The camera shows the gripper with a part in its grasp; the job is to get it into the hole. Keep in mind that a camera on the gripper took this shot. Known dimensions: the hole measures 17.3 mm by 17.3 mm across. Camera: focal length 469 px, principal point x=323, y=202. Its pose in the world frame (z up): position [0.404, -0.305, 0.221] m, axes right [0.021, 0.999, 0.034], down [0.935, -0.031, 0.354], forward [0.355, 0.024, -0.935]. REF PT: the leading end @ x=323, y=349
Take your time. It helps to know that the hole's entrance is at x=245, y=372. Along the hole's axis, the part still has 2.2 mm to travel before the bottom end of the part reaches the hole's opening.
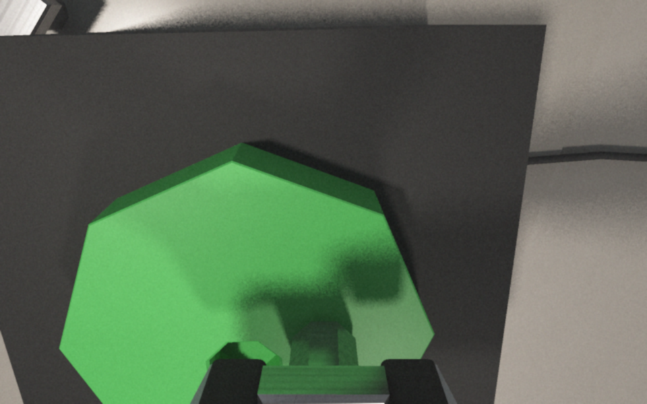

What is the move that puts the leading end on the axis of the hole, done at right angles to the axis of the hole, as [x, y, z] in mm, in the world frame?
[7.8, -19.7, 0.0]
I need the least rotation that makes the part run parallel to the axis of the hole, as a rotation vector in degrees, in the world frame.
[-2, 3, 0]
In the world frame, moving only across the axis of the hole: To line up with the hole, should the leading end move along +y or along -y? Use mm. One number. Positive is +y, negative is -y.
-19.7
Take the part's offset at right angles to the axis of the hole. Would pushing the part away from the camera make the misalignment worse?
No
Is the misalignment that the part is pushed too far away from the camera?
No
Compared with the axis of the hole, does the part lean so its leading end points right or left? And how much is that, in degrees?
2° right
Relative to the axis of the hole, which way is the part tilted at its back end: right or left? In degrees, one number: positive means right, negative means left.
-2
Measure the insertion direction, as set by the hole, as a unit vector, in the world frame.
[0.00, 0.00, -1.00]
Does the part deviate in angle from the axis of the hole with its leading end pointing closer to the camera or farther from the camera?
farther
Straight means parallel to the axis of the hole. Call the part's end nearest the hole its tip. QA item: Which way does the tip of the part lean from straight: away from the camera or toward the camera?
The tip leans 3° away from the camera.
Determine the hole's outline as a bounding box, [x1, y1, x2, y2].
[209, 343, 280, 400]
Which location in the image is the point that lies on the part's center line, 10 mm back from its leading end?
x=323, y=376
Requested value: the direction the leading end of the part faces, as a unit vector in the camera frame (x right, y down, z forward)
[0.00, -0.30, 0.95]
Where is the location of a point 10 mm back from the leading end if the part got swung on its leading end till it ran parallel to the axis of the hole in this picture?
x=325, y=378
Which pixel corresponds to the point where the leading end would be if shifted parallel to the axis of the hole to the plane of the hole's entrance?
x=323, y=343
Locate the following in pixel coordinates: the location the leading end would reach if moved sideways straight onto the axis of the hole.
x=244, y=378
